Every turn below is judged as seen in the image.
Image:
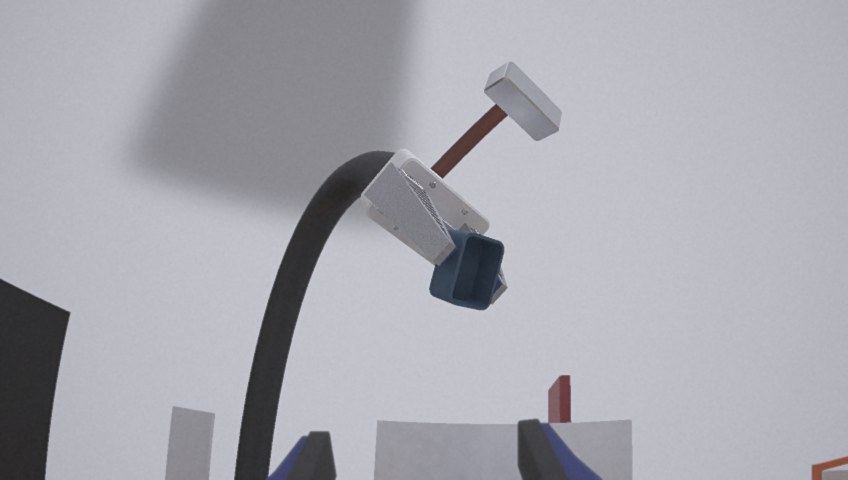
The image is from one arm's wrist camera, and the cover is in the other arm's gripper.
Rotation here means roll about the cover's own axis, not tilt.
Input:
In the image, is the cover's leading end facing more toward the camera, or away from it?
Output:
Toward
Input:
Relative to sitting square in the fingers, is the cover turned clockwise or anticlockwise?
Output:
Anticlockwise
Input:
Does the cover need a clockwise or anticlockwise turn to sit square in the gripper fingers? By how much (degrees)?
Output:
19 deg clockwise
